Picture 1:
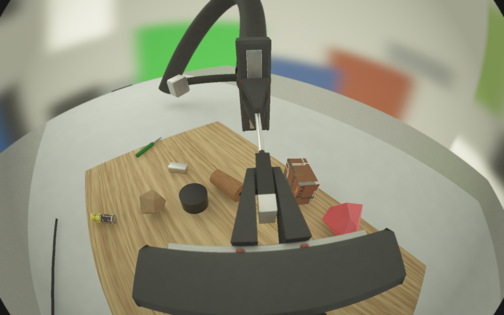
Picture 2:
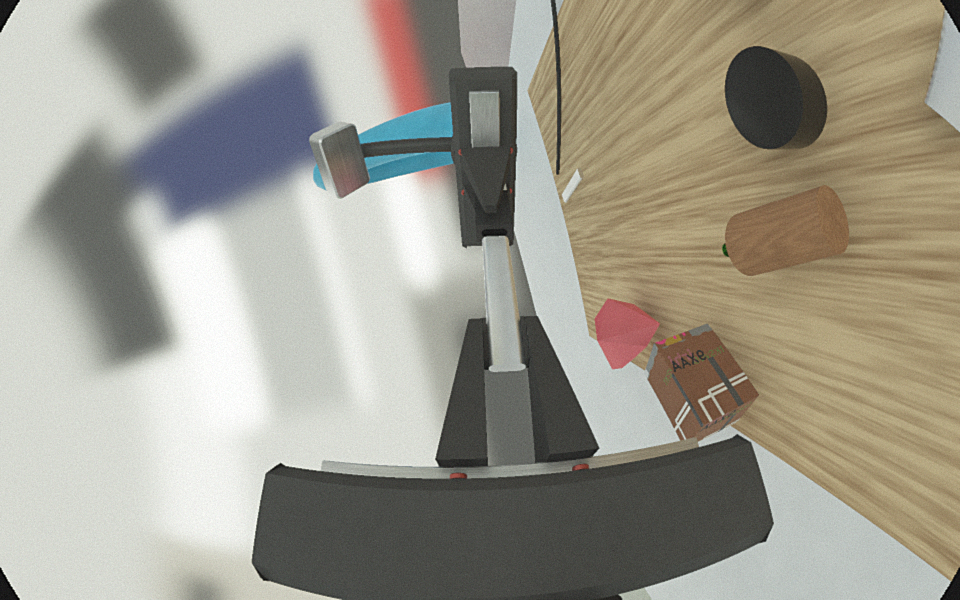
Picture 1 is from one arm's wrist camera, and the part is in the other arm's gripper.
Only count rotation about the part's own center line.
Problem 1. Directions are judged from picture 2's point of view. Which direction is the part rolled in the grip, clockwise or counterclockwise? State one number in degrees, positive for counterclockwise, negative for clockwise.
0.0
